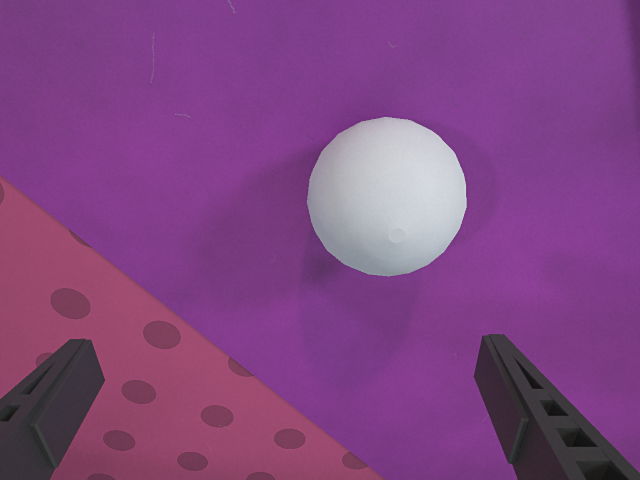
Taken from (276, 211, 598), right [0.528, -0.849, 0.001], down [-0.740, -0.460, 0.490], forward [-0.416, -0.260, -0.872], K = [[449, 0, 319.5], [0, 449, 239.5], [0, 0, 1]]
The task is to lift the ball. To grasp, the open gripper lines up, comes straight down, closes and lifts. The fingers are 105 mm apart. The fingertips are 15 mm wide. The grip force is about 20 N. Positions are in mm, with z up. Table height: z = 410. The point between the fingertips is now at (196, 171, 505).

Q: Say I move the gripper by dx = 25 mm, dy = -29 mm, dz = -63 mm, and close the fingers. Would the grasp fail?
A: No.

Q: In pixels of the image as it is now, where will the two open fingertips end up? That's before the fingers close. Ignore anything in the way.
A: (259, 232) and (526, 229)

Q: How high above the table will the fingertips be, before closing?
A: 33 mm

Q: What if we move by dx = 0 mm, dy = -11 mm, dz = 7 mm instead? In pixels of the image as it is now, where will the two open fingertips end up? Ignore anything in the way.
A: (127, 392) and (514, 388)

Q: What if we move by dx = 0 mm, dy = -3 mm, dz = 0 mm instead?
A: (108, 363) and (484, 359)

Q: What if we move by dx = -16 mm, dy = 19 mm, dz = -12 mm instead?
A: (38, 339) and (382, 335)

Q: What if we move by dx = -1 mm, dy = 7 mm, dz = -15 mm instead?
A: (97, 317) and (442, 313)
